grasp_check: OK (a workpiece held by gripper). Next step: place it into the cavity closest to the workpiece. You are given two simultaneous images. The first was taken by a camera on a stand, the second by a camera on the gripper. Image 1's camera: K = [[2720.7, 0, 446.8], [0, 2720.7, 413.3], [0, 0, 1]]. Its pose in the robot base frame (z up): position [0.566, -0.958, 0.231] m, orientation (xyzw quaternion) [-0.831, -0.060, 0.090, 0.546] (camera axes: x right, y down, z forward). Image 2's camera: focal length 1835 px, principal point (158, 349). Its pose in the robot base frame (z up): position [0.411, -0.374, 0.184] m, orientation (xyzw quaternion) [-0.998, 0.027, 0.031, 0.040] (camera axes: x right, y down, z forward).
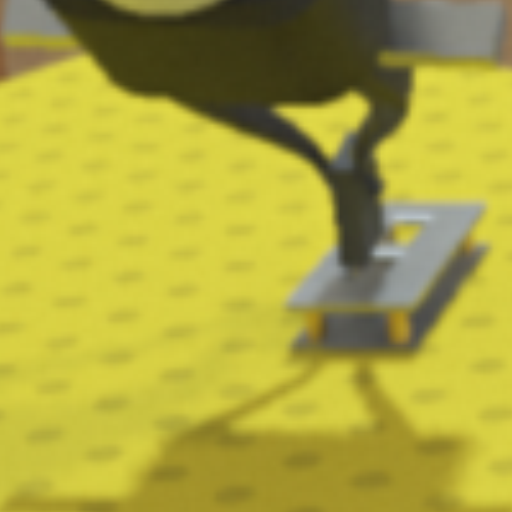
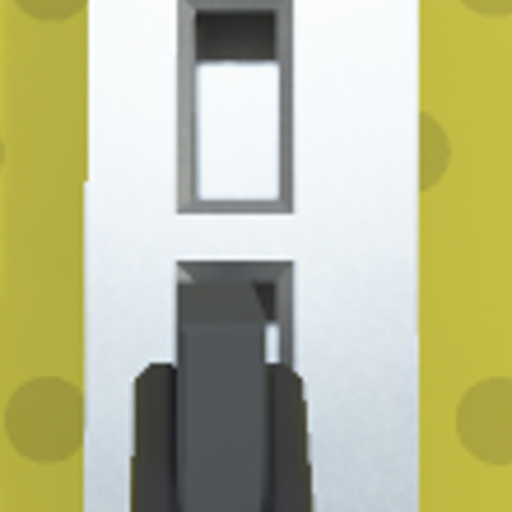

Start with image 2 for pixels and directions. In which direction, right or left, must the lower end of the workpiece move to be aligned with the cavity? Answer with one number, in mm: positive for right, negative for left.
1.9
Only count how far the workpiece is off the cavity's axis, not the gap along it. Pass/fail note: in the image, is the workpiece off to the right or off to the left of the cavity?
Off to the left
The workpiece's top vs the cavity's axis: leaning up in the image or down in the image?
down
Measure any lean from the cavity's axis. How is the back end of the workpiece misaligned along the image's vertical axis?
Tilted down
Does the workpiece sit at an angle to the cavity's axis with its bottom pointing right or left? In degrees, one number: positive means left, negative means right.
4
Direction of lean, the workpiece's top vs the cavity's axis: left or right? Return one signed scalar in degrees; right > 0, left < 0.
4
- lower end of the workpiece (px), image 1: (362, 249)
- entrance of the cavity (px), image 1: (372, 265)
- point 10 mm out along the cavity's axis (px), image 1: (368, 226)
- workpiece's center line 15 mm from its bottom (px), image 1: (356, 196)
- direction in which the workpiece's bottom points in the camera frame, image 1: [0.08, 0.79, 0.60]
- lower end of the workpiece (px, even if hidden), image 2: (212, 373)
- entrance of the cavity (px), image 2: (234, 376)
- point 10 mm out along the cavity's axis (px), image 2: (231, 369)
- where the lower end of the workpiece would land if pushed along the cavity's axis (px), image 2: (213, 376)
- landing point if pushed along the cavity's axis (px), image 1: (364, 265)
